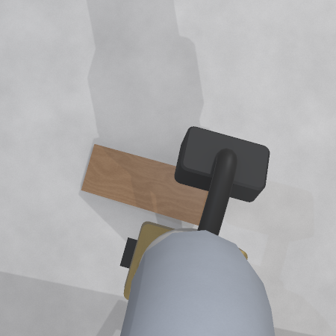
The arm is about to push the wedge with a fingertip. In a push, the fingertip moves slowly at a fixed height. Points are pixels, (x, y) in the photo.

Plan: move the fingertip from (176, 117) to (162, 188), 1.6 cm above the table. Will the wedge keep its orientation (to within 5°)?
Yes
